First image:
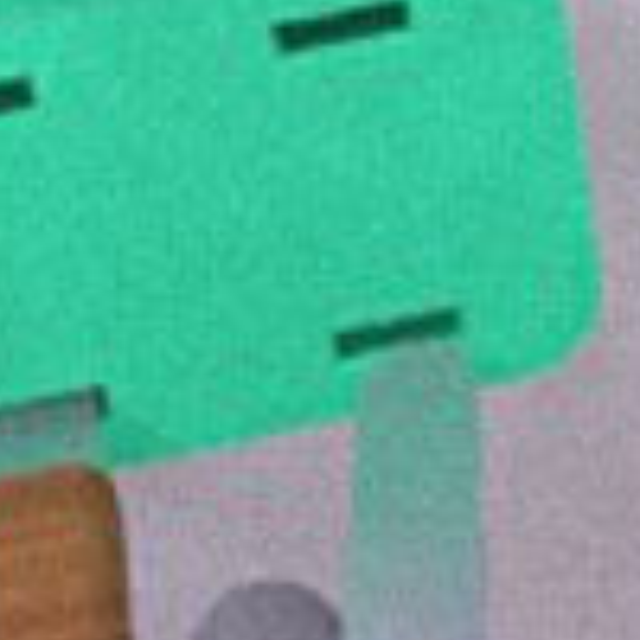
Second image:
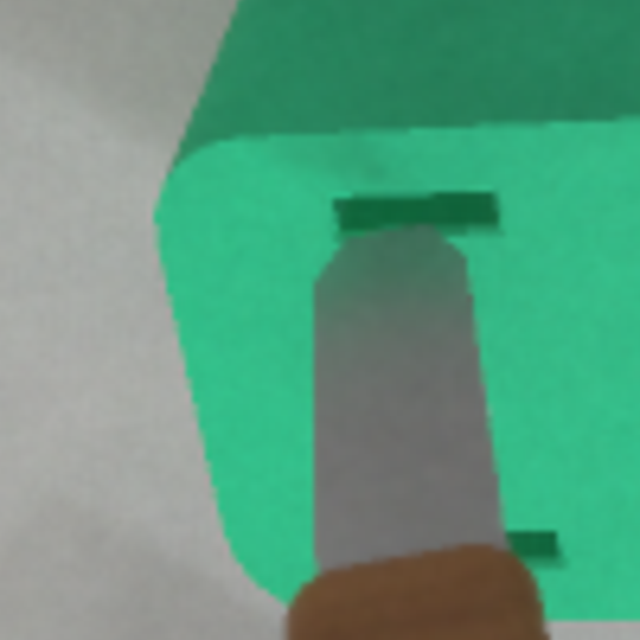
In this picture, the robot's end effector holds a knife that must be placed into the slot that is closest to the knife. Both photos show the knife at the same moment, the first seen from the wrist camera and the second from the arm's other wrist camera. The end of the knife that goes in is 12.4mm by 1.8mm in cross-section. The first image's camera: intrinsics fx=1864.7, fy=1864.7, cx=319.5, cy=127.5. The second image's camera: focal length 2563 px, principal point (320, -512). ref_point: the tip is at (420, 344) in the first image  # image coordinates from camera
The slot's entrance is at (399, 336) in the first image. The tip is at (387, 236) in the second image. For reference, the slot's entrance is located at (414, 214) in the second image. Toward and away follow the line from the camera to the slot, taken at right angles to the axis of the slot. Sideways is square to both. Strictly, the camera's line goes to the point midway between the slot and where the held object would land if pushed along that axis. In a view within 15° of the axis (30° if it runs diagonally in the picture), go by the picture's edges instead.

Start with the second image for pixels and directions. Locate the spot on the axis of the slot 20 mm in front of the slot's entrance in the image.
(374, 372)

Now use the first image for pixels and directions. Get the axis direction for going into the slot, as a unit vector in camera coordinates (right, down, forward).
[-0.13, -0.29, 0.95]

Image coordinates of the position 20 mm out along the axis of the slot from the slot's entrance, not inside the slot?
(434, 417)

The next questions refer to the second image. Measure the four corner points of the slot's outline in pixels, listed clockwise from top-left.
(330, 201), (492, 195), (498, 228), (337, 234)

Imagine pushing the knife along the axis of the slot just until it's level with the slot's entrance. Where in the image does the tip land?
(393, 214)

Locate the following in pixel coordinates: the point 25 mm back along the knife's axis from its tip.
(399, 385)

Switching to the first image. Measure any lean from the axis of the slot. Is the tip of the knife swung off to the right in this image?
Yes.

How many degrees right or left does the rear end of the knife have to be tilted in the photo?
15° right.

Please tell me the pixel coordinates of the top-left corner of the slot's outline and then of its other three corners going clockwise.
(334, 336), (459, 309), (463, 336), (339, 363)

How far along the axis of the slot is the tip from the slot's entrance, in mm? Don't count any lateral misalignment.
3 mm

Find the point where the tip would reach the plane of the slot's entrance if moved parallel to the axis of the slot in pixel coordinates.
(415, 334)

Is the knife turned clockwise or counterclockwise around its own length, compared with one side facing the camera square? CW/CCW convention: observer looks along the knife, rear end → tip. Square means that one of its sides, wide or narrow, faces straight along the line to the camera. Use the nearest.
Counterclockwise

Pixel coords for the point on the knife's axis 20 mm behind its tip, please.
(418, 464)

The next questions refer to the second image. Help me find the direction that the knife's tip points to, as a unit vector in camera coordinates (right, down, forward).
[-0.01, -0.15, 0.99]

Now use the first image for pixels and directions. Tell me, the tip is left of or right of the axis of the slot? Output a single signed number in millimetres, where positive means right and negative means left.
2

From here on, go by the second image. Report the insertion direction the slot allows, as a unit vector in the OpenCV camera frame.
[0.19, -0.34, 0.92]

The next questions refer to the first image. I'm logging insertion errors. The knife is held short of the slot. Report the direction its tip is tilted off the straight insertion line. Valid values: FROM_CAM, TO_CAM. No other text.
TO_CAM

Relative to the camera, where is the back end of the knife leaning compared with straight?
Away from the camera
